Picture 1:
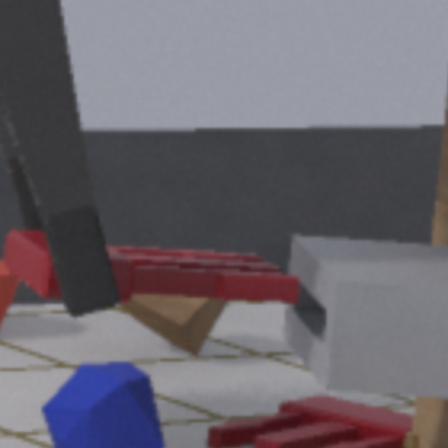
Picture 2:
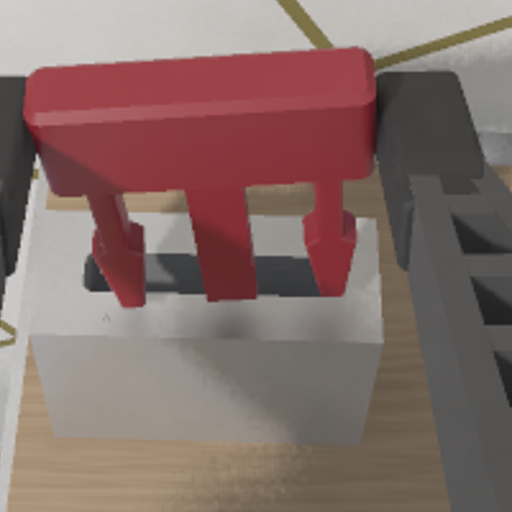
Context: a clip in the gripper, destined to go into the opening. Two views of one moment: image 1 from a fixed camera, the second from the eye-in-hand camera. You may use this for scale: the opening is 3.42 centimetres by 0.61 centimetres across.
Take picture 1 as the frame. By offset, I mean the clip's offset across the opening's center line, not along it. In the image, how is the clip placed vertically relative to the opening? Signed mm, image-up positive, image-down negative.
+5 mm

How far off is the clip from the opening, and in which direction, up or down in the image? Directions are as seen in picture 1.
5 mm up

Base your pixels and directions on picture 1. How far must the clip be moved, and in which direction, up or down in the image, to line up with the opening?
5 mm down

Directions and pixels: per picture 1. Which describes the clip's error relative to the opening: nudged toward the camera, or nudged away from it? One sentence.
It's nudged away from the camera.

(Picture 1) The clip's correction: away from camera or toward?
Toward the camera.

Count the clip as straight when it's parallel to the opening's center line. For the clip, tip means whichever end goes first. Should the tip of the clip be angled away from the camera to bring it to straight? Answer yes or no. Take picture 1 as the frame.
no

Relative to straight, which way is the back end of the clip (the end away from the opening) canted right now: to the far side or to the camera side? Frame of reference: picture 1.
Camera side
